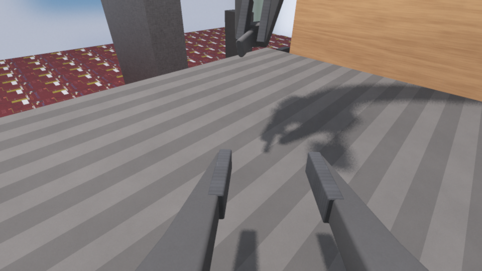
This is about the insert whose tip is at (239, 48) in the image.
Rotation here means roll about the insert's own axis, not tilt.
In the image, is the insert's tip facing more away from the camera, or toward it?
toward

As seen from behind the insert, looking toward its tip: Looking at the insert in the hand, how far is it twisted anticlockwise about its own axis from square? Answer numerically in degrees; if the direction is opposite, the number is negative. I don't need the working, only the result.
-10
